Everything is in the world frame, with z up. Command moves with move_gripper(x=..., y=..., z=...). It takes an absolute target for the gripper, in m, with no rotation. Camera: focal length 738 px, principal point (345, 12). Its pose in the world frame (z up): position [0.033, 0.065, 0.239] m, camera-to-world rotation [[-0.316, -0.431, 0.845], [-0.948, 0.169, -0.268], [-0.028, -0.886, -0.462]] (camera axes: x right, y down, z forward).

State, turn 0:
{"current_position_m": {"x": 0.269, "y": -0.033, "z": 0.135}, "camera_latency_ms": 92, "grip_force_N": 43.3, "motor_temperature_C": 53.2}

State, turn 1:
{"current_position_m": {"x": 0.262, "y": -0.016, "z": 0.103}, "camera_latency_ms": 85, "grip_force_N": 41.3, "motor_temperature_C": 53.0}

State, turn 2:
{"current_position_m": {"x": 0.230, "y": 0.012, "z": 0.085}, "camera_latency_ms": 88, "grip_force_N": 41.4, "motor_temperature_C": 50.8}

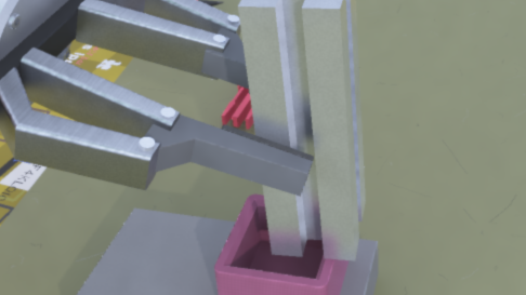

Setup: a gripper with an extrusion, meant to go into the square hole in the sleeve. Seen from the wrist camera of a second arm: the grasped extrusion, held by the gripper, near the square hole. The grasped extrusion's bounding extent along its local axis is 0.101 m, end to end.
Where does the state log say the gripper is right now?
{"x": 0.230, "y": 0.012, "z": 0.085}
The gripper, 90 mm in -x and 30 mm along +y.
move_gripper(x=0.140, y=0.042, z=0.085)
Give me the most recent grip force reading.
41.4 N
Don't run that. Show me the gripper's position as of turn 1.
{"x": 0.262, "y": -0.016, "z": 0.103}
